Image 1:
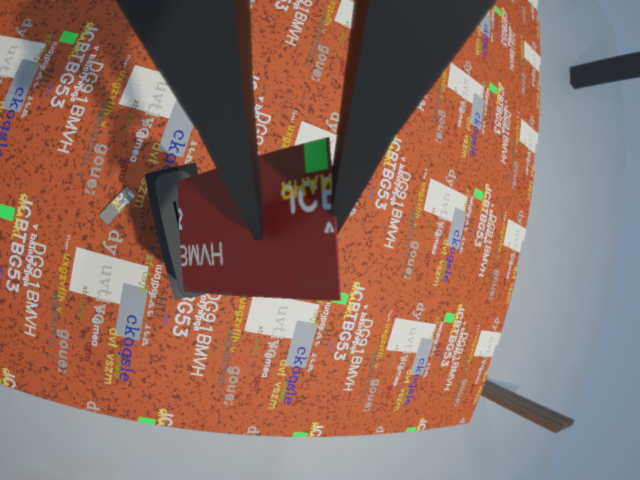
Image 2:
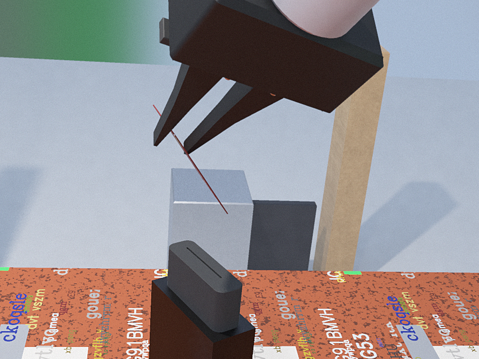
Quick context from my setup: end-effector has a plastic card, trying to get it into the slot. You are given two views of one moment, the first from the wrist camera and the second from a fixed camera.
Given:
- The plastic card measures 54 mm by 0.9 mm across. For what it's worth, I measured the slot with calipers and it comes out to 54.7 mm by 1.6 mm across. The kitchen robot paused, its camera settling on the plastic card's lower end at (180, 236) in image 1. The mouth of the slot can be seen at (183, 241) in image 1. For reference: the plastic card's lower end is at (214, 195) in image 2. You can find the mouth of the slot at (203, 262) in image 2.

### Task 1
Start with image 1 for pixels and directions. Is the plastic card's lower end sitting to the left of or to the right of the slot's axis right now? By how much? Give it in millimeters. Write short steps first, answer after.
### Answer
Tip at (180, 236), slot at (183, 241)
Gap along the axis ≈ 66.2 mm
Pushed straight in, it lands at (179, 229)
Its miss has a component of 3.1 px to the left
Scale that way ≈ 1.45 px/mm
Offset = 3.1 / 1.45 = 2.1 mm
=> left, 2.1 mm
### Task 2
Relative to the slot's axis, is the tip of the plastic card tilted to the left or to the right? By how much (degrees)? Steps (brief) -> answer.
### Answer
Tip at (180, 236)
50 mm back along its center line: (253, 226)
If it were straight, that would be at (181, 245)
The difference has a component of 76.1 px to the right
At about 2.72 px/mm, that's 76.1 / 2.72 = 28.0 mm
Its tail end leans asin(28.0 / 50) = 34° that way, so its tip points to the left
=> left, 34°
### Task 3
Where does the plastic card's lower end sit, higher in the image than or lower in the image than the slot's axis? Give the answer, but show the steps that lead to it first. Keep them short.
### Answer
Tip at (180, 236), slot at (183, 241)
Gap along the axis ≈ 66.2 mm
Pushed straight in, it lands at (179, 229)
Its miss has a component of 12.0 px toward the top of the picture
Scale that way ≈ 1.49 px/mm
Offset = 12.0 / 1.49 = 8.1 mm
=> higher
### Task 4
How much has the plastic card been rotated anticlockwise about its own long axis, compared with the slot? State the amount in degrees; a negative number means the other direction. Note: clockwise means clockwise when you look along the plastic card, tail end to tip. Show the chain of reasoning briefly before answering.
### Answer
Across its tip, its midline runs from (178, 183) to (184, 289)
Matched to the slot, that would run from (169, 184) to (192, 286)
So it's rolled about 12° clockwise
=> -12
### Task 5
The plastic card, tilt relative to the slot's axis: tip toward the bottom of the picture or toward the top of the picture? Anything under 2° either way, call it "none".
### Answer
down
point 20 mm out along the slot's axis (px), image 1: (183, 244)
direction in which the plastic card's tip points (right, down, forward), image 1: [-0.84, 0.06, 0.54]
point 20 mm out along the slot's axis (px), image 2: (205, 241)
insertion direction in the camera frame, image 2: [-0.08, 0.91, 0.41]
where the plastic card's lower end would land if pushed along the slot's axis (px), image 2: (209, 266)
